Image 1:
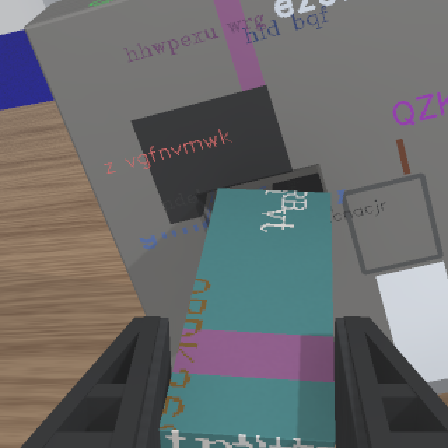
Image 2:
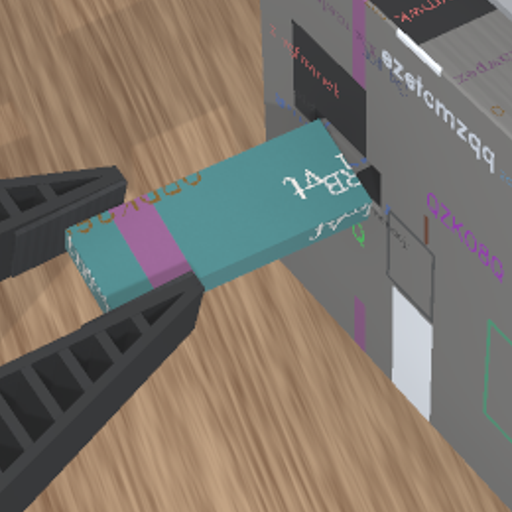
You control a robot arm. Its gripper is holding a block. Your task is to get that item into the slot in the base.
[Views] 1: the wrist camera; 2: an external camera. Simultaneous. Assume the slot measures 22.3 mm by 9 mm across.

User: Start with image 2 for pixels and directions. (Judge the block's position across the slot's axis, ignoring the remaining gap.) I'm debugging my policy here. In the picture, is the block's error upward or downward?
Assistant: Downward
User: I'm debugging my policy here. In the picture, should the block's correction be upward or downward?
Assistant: Upward
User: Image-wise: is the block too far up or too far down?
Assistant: Too far down
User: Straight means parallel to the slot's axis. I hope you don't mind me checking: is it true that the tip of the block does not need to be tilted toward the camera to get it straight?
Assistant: Yes
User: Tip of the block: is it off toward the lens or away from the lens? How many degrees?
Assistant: Toward the lens, 4°
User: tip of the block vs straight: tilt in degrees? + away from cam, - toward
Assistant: -4°
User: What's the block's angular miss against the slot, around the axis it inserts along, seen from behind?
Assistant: 16 degrees clockwise
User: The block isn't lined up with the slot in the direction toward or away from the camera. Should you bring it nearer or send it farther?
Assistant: Farther
